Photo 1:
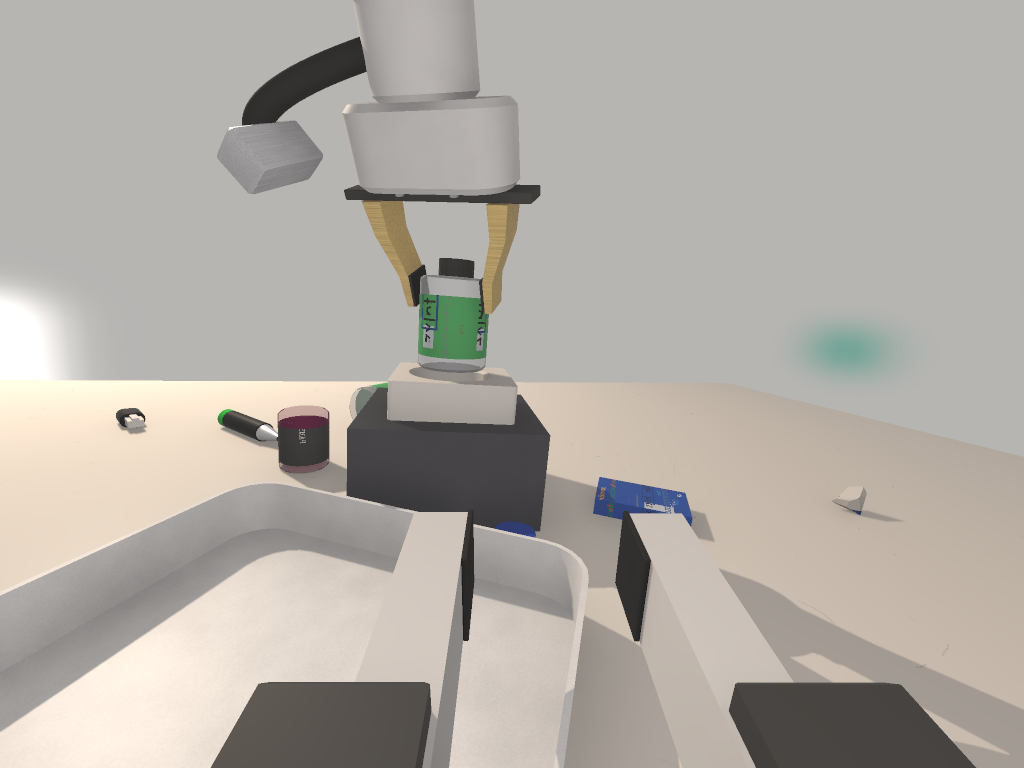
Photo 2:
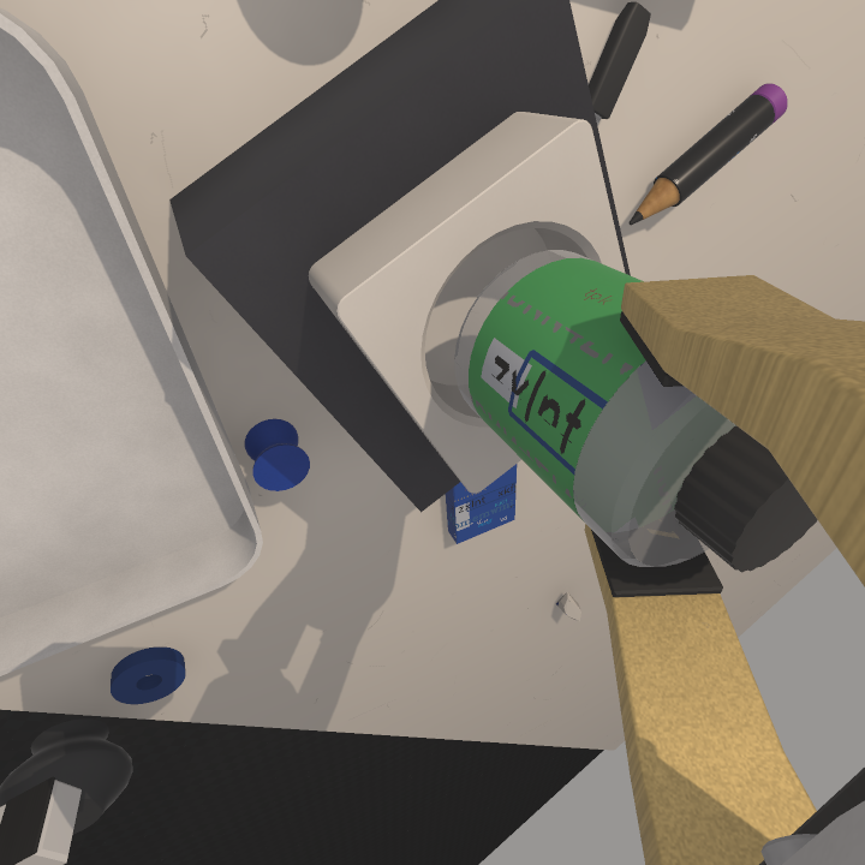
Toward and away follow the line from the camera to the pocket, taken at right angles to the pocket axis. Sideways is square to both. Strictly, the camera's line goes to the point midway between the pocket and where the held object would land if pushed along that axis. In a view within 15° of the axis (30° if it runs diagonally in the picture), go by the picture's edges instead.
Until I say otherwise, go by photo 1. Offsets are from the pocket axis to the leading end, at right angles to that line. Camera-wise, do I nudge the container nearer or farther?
nearer
